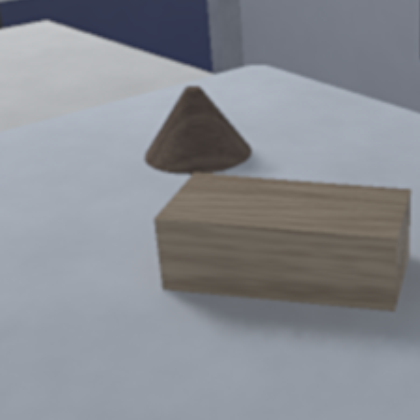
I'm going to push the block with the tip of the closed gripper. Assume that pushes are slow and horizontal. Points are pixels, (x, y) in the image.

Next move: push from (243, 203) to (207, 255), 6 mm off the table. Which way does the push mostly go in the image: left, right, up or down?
down

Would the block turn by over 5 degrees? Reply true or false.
true
